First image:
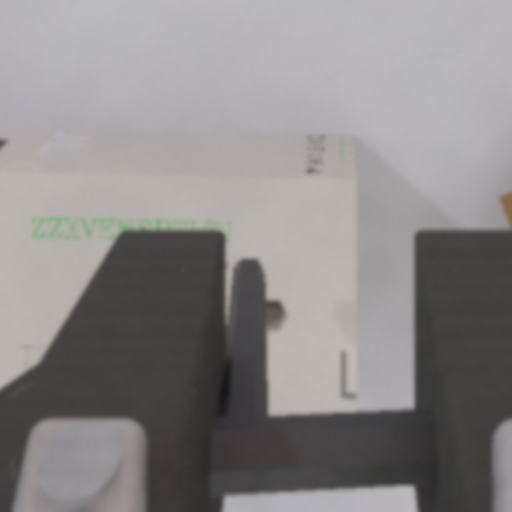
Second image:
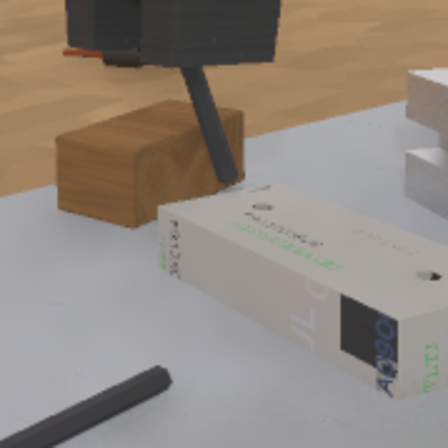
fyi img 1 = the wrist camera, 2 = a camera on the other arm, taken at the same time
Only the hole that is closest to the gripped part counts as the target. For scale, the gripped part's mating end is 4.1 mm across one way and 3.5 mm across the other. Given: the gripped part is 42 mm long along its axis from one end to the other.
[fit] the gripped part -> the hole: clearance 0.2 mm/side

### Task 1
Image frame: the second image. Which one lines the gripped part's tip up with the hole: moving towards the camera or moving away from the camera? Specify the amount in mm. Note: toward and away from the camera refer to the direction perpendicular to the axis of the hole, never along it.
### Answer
8 mm away
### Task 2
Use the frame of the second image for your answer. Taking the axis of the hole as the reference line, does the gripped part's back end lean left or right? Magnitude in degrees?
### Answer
17° left
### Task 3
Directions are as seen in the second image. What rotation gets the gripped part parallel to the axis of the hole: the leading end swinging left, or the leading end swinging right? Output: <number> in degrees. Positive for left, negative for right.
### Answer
17
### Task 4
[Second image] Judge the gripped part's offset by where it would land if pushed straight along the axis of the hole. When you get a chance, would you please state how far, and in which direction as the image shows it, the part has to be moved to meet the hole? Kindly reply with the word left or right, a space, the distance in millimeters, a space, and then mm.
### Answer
right 6 mm
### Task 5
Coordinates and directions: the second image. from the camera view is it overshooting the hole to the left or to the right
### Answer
to the left
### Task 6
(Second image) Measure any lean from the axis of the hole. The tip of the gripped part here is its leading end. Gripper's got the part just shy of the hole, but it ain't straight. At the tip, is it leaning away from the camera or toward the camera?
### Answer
Away
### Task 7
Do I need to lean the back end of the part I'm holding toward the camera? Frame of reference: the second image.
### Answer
No.
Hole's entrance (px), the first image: [271, 315]
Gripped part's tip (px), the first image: [249, 274]
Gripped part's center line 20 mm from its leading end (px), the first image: [246, 341]
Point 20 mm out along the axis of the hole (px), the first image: [251, 449]
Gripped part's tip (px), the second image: [228, 179]
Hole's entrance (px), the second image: [263, 207]
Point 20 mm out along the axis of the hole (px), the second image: [262, 108]
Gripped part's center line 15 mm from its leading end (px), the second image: [204, 108]
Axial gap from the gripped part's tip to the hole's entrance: 8 mm
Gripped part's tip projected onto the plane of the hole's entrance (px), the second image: [229, 218]
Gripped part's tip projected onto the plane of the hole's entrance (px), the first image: [256, 236]
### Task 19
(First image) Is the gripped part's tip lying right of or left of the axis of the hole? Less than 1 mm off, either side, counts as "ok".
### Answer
Left
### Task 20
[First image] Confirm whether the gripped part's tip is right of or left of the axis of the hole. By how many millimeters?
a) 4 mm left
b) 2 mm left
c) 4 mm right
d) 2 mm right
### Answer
a
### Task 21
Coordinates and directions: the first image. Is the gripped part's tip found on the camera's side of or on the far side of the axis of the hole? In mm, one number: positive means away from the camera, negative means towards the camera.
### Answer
-9
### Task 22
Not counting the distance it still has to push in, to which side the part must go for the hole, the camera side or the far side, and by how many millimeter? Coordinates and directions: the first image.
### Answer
To the far side, 9 mm.
